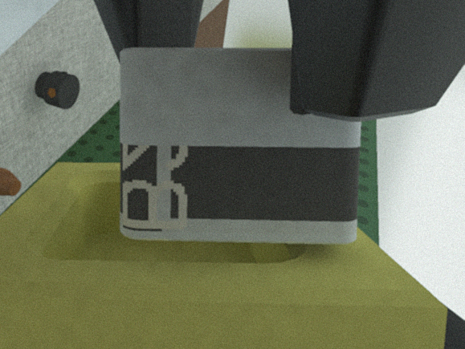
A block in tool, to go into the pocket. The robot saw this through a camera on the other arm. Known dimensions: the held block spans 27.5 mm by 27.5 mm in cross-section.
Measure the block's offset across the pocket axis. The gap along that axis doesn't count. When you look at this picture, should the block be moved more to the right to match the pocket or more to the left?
left
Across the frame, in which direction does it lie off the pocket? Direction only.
right
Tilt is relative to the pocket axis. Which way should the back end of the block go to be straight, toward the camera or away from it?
Toward the camera, by 4°.
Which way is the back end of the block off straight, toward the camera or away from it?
Away from the camera, by 4°.
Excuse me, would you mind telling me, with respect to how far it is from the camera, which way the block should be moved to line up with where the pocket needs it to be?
Farther from the camera
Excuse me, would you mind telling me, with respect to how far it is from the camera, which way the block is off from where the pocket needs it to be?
Too near the camera
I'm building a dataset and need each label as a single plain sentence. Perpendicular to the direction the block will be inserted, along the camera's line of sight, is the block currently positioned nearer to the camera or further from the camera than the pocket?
It is positioned nearer to the camera.
